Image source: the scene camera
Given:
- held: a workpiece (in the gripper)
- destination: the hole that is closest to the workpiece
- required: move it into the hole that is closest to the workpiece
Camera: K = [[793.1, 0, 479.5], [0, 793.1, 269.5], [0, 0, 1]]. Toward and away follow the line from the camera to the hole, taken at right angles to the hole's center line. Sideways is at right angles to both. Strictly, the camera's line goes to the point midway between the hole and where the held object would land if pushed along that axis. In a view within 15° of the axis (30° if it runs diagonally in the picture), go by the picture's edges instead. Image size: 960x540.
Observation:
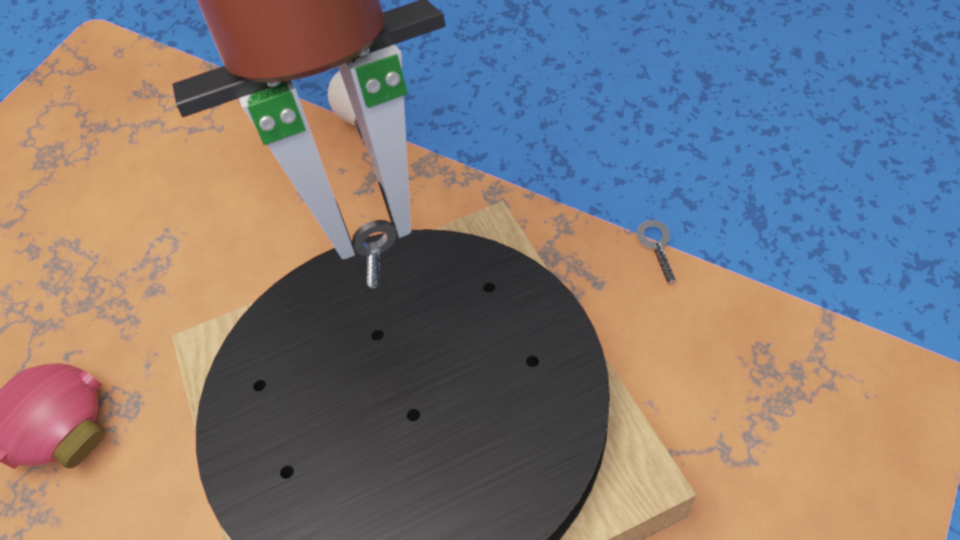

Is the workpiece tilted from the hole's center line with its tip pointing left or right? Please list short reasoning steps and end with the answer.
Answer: Tip at [373, 283]
30 mm back along its center line: [374, 243]
If it were straight, that would be at [359, 244]
The difference has a component of 13.9 px right
At about 2.22 px/mm, that's 13.9 / 2.22 = 6.3 mm
Its rear end leans asin(6.3 / 30) = 12° that way, so its tip points left
Final answer: Left
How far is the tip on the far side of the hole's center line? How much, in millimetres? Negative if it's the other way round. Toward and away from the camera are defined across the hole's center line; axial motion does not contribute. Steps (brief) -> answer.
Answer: Tip at [373, 283], hole at [377, 335]
Gap along the axis ≈ 48.5 mm
Pushed straight in, it lands at [391, 336]
Its miss has a component of 6.4 px towards the camera
Scale that way ≈ 1.55 px/mm
Offset = 6.4 / 1.55 = 4.1 mm
Final answer: -4.1
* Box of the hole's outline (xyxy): [371, 329, 383, 340]
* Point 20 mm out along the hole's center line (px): [369, 314]
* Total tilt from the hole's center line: 12°
